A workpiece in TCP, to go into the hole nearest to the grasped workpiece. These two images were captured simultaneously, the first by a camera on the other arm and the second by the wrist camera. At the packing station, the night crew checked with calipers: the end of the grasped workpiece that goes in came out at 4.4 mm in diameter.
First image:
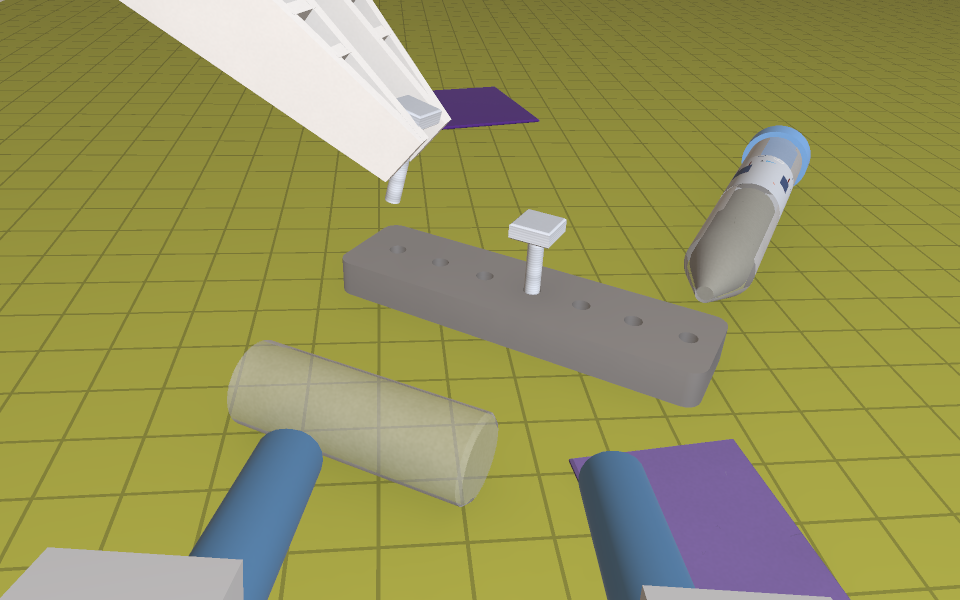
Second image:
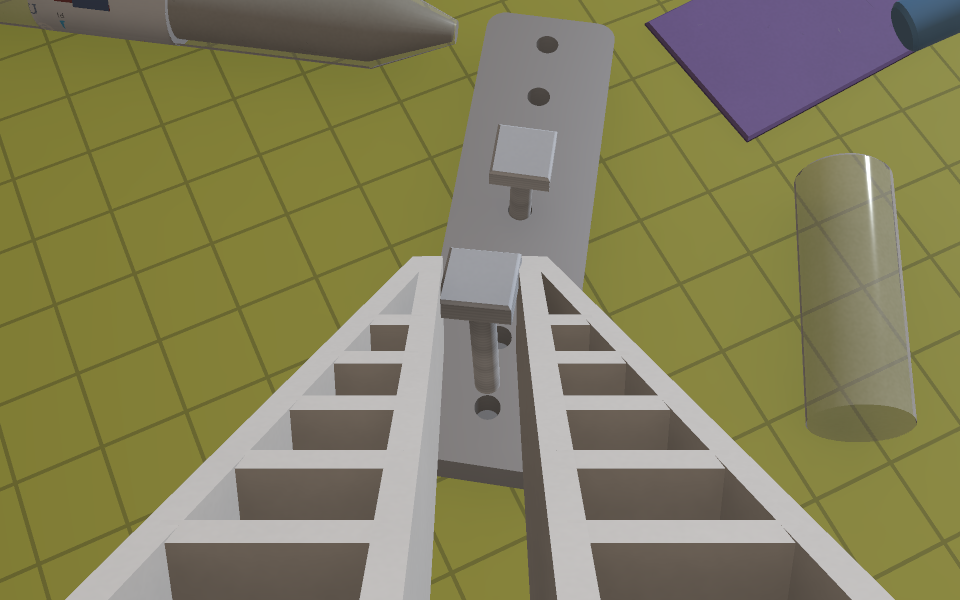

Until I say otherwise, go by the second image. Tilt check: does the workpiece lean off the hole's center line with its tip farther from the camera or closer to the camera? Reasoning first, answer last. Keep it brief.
Tip at (487, 383)
20 mm back along its center line: (482, 310)
If it were straight, that would be at (488, 333)
The difference has a component of 24.3 px farther from the camera
At about 5.8 px/mm, that's 24.3 / 5.8 = 4.2 mm
Its back end leans asin(4.2 / 20) = 12° that way, so its tip points closer to the camera
Final answer: Closer
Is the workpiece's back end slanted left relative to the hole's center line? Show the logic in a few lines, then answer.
Tip at (487, 383)
20 mm back along its center line: (482, 310)
If it were straight, that would be at (488, 333)
The difference has a component of 6.6 px left
At about 6.44 px/mm, that's 6.6 / 6.44 = 1.0 mm
Its back end leans asin(1.0 / 20) = 3° that way, so its tip points right
Final answer: Yes
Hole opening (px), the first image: (397, 249)
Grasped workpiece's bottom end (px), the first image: (392, 200)
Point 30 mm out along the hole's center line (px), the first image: (396, 151)
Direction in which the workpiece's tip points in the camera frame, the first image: [-0.26, 0.81, 0.53]
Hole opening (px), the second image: (487, 407)
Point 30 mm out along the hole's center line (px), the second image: (488, 339)
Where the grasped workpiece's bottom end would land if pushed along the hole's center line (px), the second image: (486, 415)
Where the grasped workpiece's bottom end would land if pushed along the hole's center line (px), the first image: (393, 248)
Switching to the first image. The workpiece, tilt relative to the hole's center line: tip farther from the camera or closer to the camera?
Farther
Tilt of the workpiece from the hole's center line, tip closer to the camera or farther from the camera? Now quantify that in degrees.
3 degrees farther
